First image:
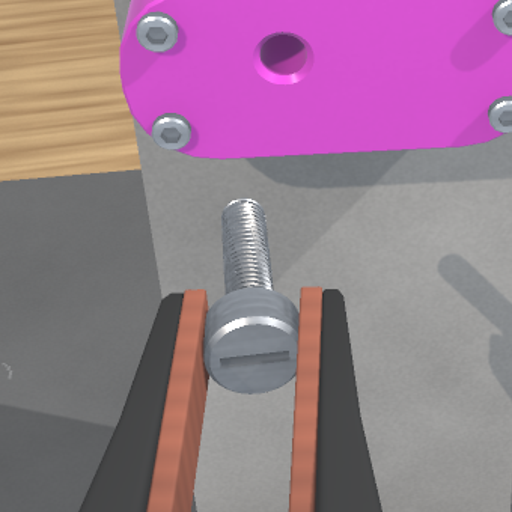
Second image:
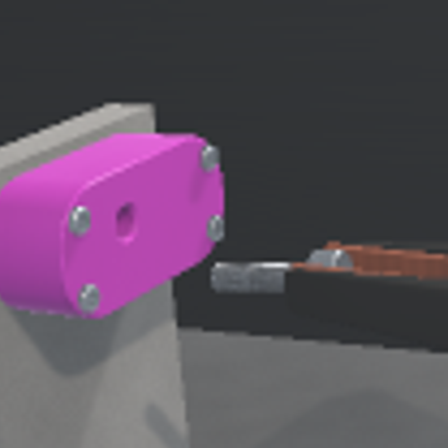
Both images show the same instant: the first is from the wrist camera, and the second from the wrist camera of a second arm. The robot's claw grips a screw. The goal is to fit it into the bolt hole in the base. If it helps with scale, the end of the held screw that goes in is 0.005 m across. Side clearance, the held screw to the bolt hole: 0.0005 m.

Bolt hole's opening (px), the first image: (283, 58)
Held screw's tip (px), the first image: (243, 215)
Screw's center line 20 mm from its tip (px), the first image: (252, 329)
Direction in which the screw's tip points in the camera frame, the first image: [-0.14, -0.50, 0.86]
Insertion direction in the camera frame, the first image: [-0.06, -0.56, 0.82]
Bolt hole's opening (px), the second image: (127, 222)
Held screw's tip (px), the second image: (217, 278)
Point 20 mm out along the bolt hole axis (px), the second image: (219, 230)
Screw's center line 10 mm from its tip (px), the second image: (268, 277)
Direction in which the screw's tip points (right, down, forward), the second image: [-0.89, 0.03, 0.46]
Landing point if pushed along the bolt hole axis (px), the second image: (116, 267)
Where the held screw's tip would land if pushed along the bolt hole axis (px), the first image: (248, 109)

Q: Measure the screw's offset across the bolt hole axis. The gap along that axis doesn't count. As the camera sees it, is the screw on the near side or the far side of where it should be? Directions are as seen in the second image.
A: the near side

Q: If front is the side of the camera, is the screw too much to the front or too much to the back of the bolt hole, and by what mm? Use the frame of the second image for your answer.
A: Too much to the front, 2 mm.

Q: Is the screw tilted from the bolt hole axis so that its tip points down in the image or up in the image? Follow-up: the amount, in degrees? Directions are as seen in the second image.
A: Down, 5.6°

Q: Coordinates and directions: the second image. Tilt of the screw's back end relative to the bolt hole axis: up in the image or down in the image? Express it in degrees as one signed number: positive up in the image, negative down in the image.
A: 5.6

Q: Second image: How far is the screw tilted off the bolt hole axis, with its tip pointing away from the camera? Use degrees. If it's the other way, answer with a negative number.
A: -2.9

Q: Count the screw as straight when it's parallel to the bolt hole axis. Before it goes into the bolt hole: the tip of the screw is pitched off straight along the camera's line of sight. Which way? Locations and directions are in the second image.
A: Toward the lens

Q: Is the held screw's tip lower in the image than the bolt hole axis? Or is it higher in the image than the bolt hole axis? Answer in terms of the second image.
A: Lower

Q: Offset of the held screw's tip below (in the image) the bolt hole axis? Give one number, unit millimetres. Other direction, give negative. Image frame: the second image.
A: 8
